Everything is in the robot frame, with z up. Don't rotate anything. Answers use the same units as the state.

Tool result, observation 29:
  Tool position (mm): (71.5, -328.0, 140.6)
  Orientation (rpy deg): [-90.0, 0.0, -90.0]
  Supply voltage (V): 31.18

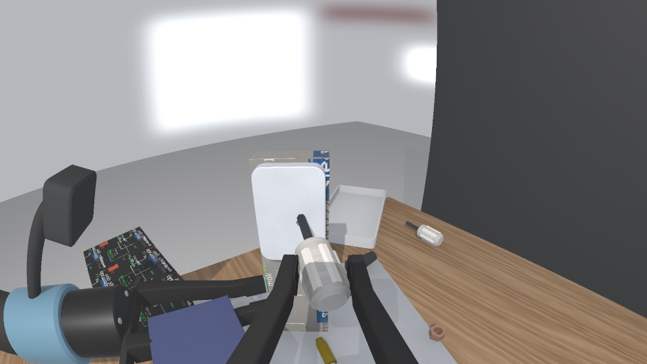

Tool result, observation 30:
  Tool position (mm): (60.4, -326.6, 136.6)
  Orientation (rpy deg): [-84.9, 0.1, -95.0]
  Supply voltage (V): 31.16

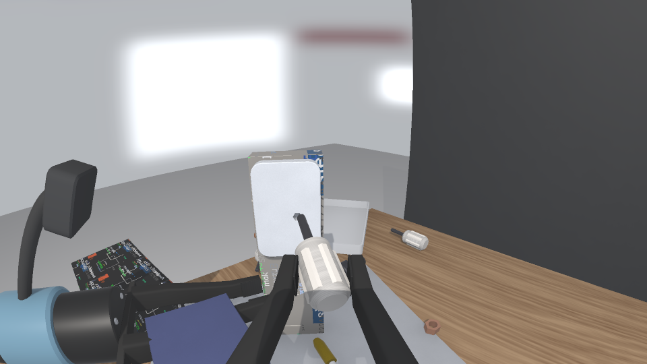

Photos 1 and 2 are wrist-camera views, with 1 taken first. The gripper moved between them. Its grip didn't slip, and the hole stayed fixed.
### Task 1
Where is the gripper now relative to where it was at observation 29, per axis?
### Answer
(-11.1, 1.4, -4.0)
